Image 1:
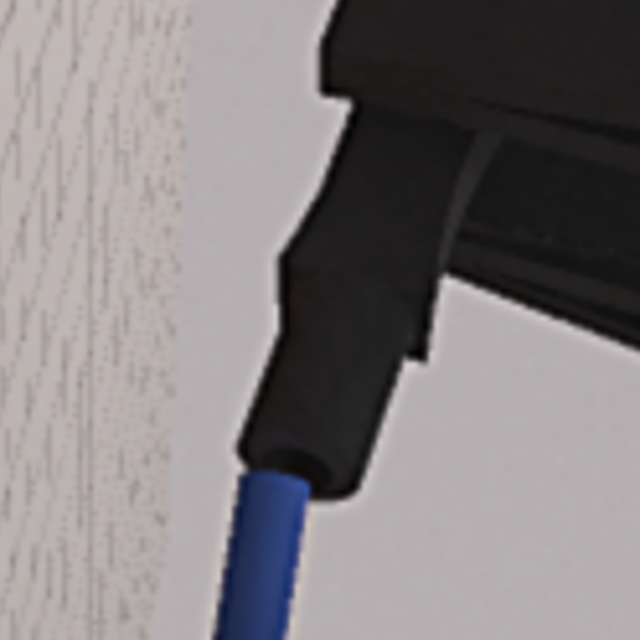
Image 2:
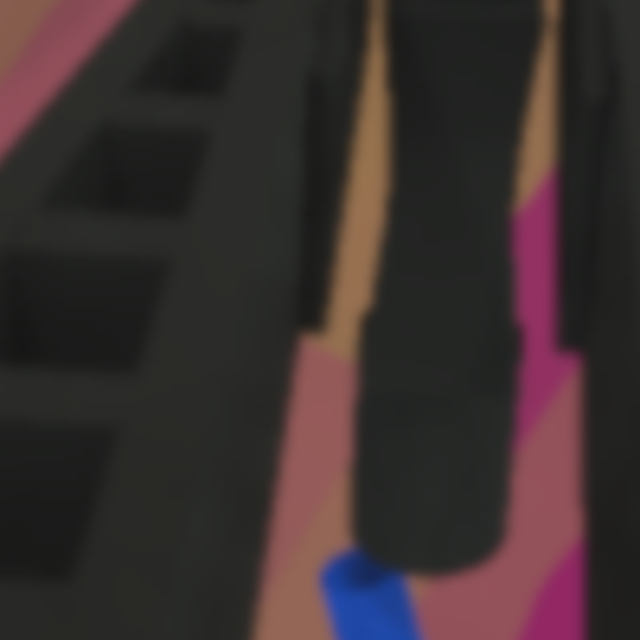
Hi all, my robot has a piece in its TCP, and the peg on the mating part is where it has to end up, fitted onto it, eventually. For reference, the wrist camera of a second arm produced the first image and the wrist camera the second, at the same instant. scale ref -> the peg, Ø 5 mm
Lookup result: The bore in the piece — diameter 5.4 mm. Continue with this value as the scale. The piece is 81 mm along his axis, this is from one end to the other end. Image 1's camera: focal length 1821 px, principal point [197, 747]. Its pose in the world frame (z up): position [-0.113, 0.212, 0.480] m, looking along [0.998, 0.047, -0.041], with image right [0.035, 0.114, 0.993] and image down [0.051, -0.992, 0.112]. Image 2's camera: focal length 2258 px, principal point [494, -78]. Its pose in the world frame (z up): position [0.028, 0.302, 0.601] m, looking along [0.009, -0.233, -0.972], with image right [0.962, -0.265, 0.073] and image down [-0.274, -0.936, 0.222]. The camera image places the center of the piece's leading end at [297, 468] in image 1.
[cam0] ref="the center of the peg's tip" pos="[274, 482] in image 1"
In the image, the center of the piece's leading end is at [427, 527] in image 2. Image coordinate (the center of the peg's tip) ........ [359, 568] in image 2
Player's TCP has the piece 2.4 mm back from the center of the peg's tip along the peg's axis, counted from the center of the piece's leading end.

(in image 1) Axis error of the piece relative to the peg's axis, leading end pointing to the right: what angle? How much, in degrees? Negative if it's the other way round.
-9.5
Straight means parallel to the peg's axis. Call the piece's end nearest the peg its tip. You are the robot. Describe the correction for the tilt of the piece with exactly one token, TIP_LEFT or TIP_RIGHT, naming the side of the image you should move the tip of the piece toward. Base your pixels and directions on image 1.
TIP_RIGHT
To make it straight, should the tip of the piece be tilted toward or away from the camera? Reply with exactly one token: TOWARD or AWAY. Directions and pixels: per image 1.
AWAY
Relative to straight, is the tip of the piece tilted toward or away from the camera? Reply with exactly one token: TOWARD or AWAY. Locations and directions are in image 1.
TOWARD
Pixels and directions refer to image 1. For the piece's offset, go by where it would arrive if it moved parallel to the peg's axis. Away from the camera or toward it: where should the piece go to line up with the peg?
Toward it
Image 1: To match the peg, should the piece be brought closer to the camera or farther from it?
Closer
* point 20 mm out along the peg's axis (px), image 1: [319, 204]
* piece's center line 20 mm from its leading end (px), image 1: [376, 247]
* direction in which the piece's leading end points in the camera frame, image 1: [-0.32, 0.88, -0.35]
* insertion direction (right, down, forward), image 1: [-0.16, 0.98, -0.09]
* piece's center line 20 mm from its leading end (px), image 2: [448, 238]
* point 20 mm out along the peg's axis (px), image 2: [278, 269]
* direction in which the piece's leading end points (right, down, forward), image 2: [-0.07, 0.91, 0.41]
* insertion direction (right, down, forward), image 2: [0.22, 0.94, 0.28]
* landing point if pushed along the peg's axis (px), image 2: [436, 561]
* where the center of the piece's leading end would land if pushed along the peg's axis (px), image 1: [292, 500]
